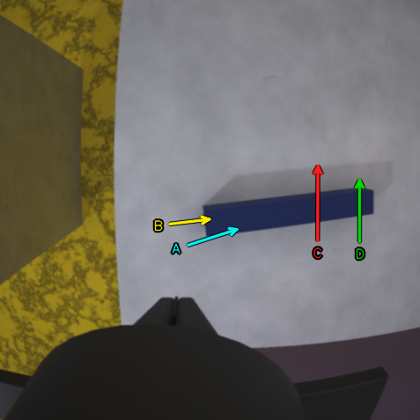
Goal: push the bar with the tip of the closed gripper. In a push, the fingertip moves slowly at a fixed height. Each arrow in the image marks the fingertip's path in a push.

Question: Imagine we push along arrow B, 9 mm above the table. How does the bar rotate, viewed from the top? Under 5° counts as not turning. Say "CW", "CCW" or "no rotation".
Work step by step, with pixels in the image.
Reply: The push goes from [169, 223] to [209, 219].
In the image, it goes mostly right.
The center of mass is at [292, 209].
The push's line passes through the center of mass.
Pushing right, through the center of mass, slides it with almost no turn.
Answer: no rotation
